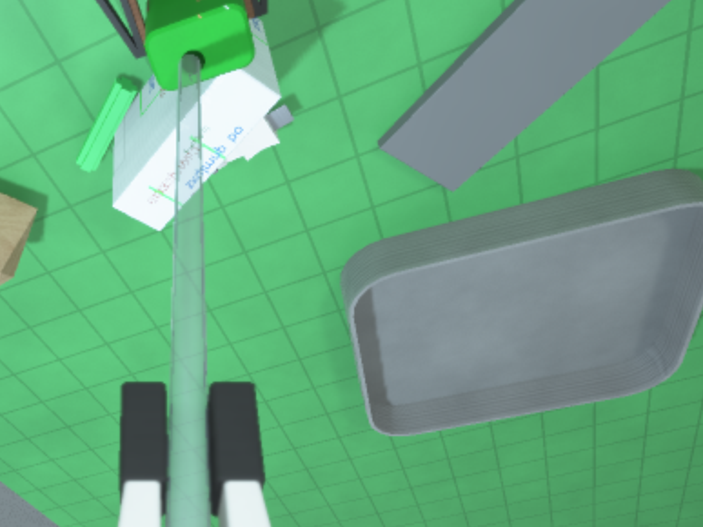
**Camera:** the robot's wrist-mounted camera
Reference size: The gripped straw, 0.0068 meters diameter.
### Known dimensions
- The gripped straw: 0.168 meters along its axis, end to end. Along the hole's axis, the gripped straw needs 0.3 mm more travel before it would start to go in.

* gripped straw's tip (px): [189, 64]
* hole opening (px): [192, 61]
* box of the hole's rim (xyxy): [180, 49, 204, 73]
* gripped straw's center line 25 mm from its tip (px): [189, 103]
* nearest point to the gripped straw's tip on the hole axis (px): [192, 62]
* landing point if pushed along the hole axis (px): [189, 64]
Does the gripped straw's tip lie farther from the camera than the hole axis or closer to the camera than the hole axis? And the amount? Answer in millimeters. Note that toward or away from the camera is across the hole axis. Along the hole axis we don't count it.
0.7 mm farther
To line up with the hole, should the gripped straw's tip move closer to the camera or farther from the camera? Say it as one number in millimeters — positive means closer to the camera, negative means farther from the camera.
0.7
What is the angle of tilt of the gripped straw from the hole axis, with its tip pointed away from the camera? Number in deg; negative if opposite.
1
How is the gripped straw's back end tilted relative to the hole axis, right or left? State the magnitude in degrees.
2° left
